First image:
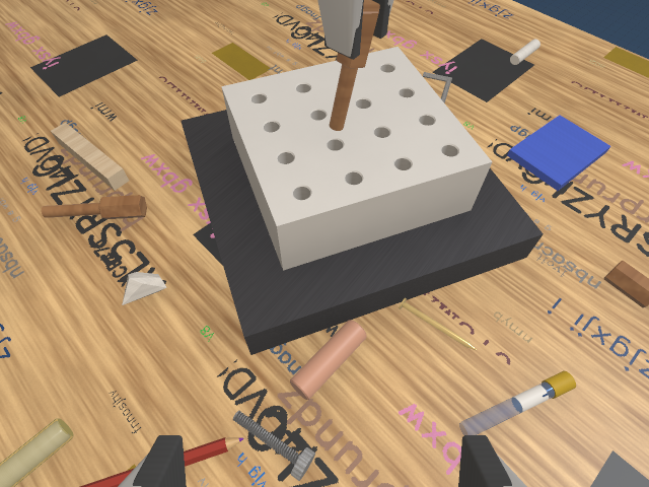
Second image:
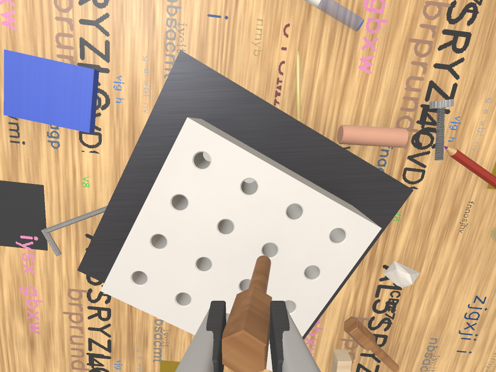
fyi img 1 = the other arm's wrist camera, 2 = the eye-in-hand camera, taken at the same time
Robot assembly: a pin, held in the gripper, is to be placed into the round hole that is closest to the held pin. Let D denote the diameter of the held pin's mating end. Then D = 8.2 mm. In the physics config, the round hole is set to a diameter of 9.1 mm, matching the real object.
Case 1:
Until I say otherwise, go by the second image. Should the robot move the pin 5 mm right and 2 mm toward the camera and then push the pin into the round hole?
No. Swing the pin's tail end 8° right and 6° away from the camera, pivoting on its tip. Then make that move, and push it straight in.
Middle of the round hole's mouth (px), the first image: (334,144)
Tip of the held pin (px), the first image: (336,126)
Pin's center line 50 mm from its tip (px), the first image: (356,39)
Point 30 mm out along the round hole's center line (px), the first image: (336,100)
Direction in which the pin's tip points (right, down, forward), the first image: [-0.16, 0.61, 0.78]
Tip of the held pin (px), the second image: (263,262)
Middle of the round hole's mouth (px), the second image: (270,250)
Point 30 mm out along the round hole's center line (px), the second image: (275,280)
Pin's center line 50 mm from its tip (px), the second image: (250,321)
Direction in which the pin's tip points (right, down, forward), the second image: [0.15, -0.14, 0.98]
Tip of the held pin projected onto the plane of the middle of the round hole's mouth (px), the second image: (262,254)
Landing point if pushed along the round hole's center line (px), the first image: (335,138)
